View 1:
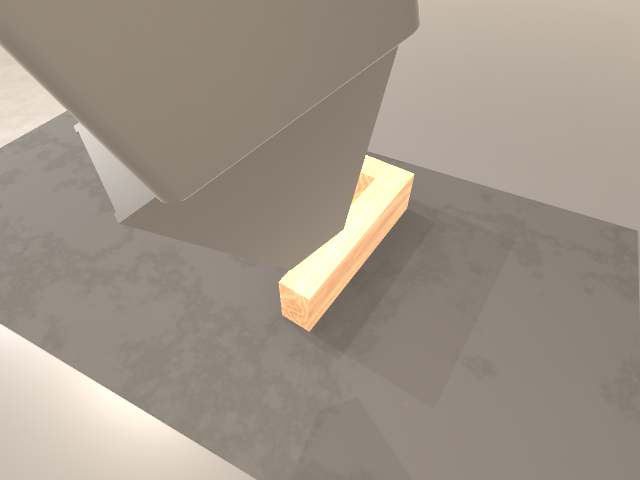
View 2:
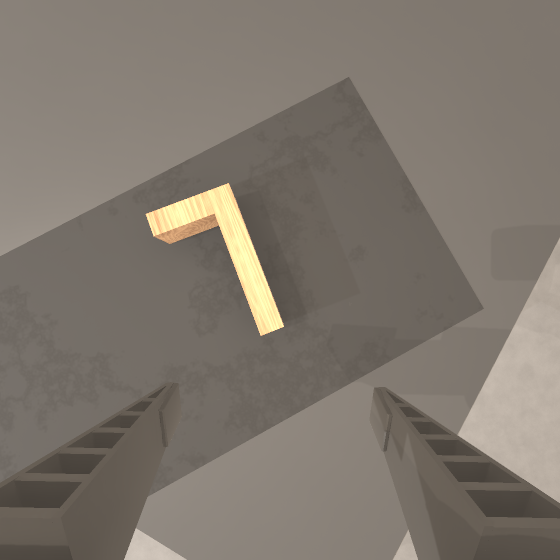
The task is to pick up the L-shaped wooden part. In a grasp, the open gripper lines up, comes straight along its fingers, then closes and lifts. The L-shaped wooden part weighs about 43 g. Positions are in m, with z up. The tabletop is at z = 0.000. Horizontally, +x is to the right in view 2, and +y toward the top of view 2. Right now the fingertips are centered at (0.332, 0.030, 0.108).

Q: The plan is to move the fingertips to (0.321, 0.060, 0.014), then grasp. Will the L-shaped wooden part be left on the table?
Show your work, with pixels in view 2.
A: Open fingertips: (212, 308) and (312, 311)
Their height above the table: 0.014 m
Way in: clear.
The fingers overlap it by 0.017 m from their tips.
Width at the pads: 0.024 m
Once gripped, the pads press on it head-on.
Weight: about 43 g
Center of mass: (229, 248)
The pads can hold that.
Answer: No
